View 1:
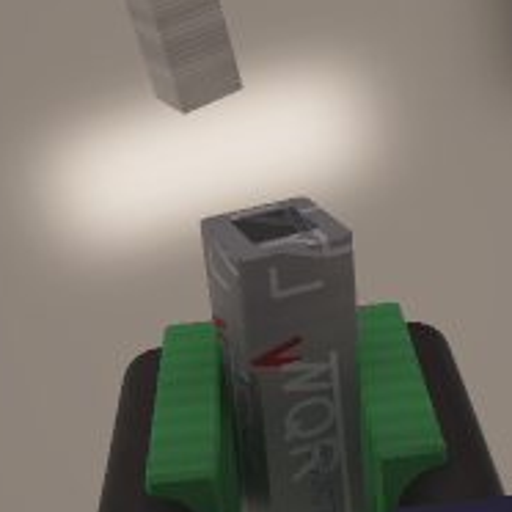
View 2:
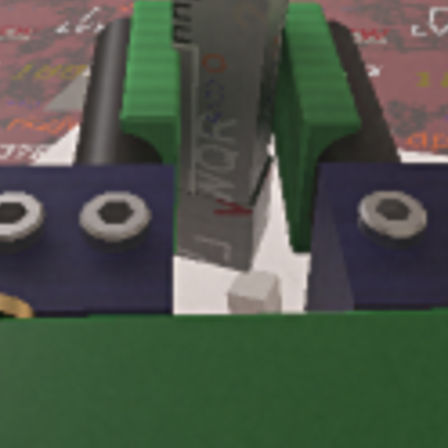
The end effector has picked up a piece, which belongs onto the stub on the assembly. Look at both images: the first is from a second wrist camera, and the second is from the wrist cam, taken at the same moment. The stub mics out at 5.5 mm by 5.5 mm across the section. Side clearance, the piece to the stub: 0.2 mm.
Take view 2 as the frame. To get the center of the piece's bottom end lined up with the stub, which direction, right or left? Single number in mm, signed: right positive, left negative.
3.5
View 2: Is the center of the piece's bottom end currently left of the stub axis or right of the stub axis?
left
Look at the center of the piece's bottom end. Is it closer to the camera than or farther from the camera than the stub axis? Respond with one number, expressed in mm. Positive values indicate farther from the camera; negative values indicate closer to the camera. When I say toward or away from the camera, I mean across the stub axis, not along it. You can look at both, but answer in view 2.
-4.5
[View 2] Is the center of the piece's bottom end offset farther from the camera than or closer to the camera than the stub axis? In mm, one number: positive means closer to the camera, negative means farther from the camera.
4.5
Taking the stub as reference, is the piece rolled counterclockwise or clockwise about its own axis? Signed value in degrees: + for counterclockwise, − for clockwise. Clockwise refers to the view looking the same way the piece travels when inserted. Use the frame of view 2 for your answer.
7
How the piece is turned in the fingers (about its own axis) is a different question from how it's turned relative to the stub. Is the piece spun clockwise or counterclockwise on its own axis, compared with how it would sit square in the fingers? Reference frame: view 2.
clockwise
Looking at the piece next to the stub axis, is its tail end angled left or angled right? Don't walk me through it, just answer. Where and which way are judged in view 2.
right
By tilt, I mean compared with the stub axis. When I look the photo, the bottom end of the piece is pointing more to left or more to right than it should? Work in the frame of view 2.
left
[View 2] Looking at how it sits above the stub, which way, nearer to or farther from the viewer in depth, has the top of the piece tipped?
Toward the viewer
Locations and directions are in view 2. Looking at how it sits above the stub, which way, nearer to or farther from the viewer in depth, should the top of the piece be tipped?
Away from the viewer
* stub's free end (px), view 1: (199, 93)
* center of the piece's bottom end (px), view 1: (273, 224)
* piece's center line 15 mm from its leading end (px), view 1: (289, 377)
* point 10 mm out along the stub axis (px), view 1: (230, 196)
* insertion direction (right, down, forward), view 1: [-0.20, -0.82, -0.54]
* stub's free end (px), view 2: (252, 283)
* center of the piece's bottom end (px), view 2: (220, 237)
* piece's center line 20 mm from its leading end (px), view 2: (228, 105)
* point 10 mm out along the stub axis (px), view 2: (245, 220)
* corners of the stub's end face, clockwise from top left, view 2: (242, 267), (278, 274), (264, 300), (226, 292)
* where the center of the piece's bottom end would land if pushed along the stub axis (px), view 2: (229, 309)
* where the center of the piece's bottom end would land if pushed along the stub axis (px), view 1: (241, 105)
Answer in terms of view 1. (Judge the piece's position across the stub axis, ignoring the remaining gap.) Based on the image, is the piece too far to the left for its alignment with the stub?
No
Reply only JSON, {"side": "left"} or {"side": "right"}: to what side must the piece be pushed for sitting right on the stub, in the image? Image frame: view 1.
{"side": "left"}
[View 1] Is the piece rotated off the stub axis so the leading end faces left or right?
right
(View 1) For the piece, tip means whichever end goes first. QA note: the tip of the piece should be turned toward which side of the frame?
Left
